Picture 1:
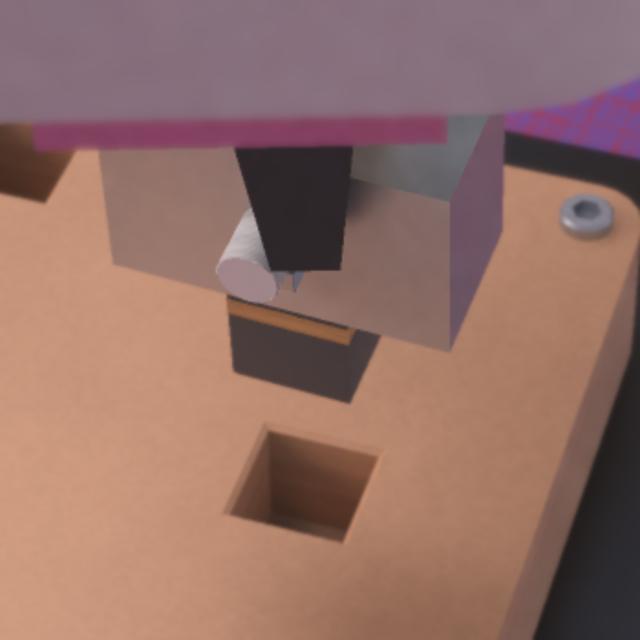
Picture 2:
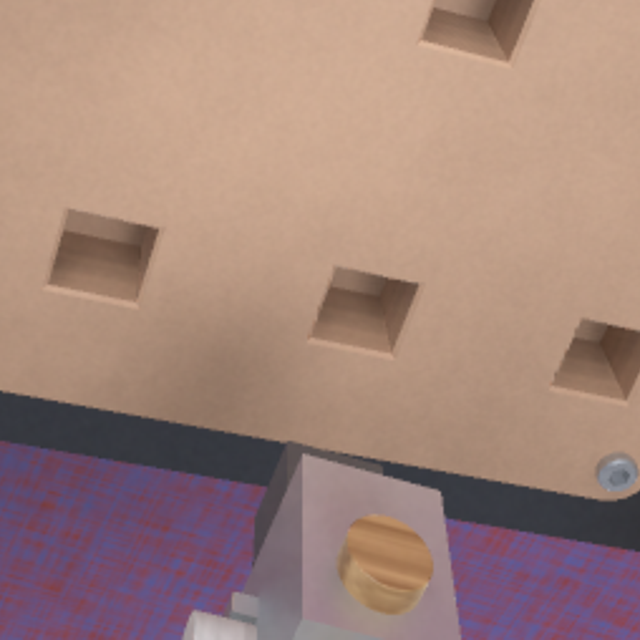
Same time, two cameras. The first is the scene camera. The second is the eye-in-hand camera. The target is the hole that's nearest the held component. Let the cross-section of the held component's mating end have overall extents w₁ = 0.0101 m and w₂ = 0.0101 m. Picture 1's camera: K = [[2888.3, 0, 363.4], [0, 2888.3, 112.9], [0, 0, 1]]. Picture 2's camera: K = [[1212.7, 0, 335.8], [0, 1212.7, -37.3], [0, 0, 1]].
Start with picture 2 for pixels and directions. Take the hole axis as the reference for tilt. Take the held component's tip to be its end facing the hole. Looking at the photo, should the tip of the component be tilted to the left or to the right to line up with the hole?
To the left.

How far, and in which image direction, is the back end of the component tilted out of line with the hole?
4° to the left

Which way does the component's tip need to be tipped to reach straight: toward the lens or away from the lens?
Toward the lens, by 2°.

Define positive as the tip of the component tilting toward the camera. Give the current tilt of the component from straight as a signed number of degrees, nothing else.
-2

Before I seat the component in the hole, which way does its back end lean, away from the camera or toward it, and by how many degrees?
Toward the camera, by 2 degrees.

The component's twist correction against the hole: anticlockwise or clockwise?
The twist correction is anticlockwise.

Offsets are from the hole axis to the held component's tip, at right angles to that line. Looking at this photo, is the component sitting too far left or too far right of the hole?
It's sitting too far left.

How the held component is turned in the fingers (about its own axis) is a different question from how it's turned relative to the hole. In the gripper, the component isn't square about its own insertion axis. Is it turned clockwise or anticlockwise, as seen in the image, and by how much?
clockwise, 20°

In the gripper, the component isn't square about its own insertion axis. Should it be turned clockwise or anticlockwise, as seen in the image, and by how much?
anticlockwise, 20°
